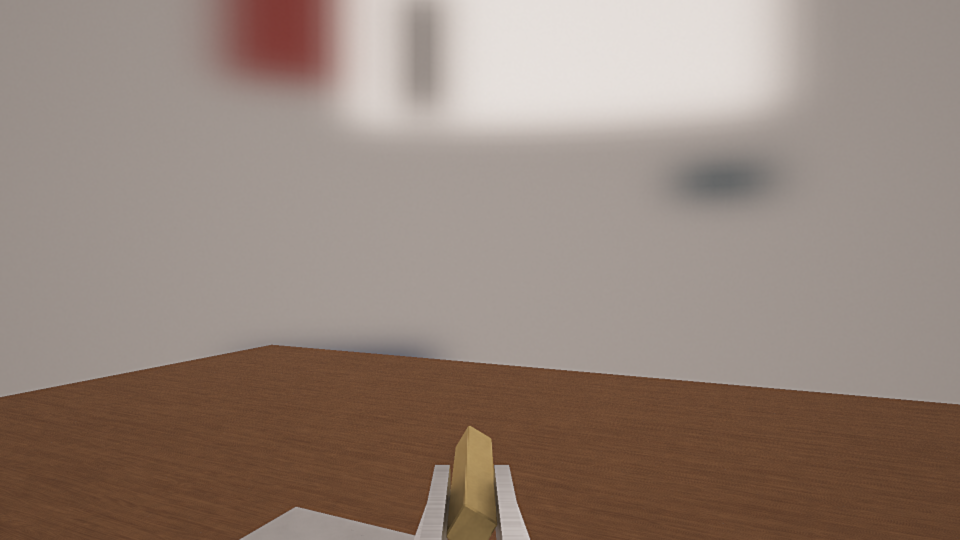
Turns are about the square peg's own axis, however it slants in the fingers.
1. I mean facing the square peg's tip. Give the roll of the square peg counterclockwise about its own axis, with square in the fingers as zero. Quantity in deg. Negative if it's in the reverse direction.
31

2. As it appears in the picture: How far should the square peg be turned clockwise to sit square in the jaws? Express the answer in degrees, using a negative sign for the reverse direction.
-31

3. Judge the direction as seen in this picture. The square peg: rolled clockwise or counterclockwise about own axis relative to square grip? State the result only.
Clockwise

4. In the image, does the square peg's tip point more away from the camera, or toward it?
Away
